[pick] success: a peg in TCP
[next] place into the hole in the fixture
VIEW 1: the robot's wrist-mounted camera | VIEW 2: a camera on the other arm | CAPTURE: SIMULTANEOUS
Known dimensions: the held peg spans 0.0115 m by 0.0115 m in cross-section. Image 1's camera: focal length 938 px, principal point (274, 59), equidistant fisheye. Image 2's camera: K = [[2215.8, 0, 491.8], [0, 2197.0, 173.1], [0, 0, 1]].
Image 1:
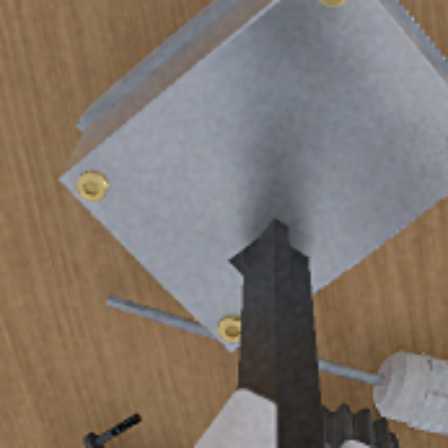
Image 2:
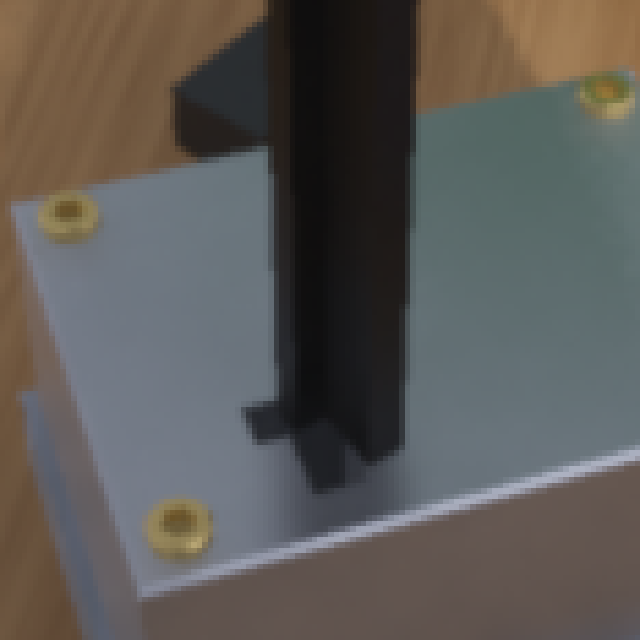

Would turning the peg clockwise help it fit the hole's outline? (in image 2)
Yes.
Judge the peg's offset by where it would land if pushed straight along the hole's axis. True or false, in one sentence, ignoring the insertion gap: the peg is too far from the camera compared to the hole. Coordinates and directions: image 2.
True, it is too far from the camera.
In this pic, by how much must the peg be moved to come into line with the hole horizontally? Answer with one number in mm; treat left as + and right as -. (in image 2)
+3.3 mm
